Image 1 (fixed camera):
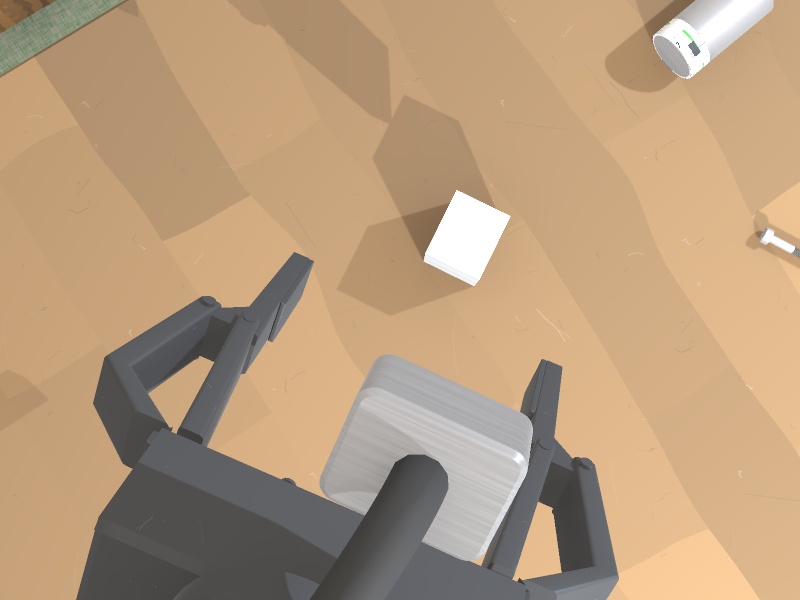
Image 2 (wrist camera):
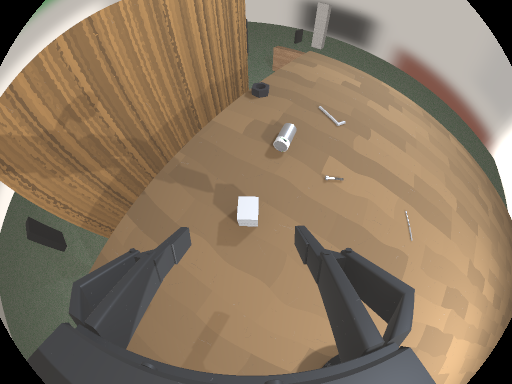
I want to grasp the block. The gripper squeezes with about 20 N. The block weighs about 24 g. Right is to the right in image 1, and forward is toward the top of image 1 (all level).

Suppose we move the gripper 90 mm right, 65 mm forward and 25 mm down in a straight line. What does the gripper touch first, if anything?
Nothing
